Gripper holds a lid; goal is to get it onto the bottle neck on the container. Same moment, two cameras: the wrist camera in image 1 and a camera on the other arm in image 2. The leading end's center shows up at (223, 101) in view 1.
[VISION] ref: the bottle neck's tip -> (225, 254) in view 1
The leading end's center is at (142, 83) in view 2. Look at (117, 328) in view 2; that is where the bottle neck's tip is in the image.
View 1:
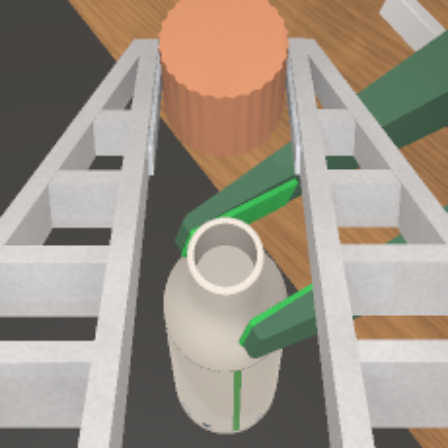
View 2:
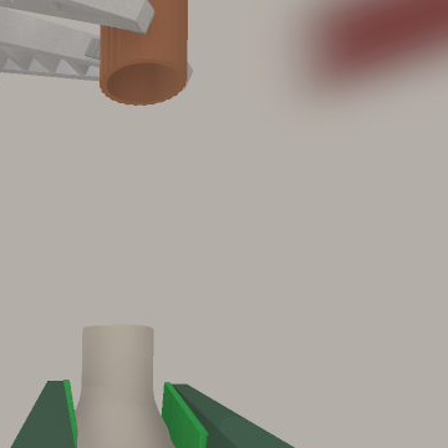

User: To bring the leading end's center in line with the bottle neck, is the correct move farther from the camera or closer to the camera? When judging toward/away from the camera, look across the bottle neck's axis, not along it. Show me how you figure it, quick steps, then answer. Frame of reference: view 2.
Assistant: View 2: leading end at (142, 83), bottle neck at (117, 328)
View 1: leading end at (223, 101), bottle neck at (225, 254)
Let g be the gap along the axis, d the offset away from view 2's camera, and s the offset to the right in view 2
s ≈ 6.2 mm
In view 2 it looks 67.8 mm out along the axis: 0.99 g - 0.11 d = 67.8
In view 1 it looks -0.2 mm across the axis (right is positive): -0.91 d - 0.42 s = -0.2
Solving: g = 68.2 mm, d = -2.6 mm
Answer: farther

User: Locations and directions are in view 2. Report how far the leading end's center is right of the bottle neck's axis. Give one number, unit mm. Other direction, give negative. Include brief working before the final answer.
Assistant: Leading end at (142, 83), bottle neck at (117, 328)
Gap along the axis ≈ 67.9 mm
Pushed straight on, it lands at (140, 327)
Its miss has a component of 22.9 px right
Scale that way ≈ 3.68 px/mm
Offset = 22.9 / 3.68 = 6.2 mm
Answer: 6.2

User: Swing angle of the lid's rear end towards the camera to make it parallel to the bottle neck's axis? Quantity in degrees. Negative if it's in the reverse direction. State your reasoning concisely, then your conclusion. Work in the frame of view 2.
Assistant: Leading end at (142, 83)
10 mm back along its center line: (143, 49)
If it were straight, that would be at (143, 49)
The difference has a component of 0.0 px farther from the camera
At about 2.16 px/mm, that's 0.0 / 2.16 = 0.0 mm
Its rear end leans asin(0.0 / 10) = 0° that way
Answer: 0
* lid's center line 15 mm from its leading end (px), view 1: (223, 64)
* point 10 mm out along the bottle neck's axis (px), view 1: (225, 239)
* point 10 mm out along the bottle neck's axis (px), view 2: (118, 292)
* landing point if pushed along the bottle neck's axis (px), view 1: (224, 228)

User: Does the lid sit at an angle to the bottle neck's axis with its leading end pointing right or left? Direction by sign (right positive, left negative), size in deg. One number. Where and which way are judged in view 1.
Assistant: 0

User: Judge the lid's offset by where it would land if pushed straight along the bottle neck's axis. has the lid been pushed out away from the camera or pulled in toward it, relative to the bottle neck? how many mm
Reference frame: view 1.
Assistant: pushed out away from the camera, 6.8 mm

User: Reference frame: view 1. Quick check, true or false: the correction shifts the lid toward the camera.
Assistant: True
